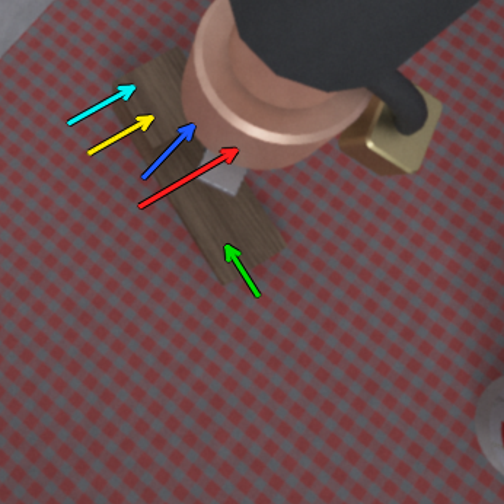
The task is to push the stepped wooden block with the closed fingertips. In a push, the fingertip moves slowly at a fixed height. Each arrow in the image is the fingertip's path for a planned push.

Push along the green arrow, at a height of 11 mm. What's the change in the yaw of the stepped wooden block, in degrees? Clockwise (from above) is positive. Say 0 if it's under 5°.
0
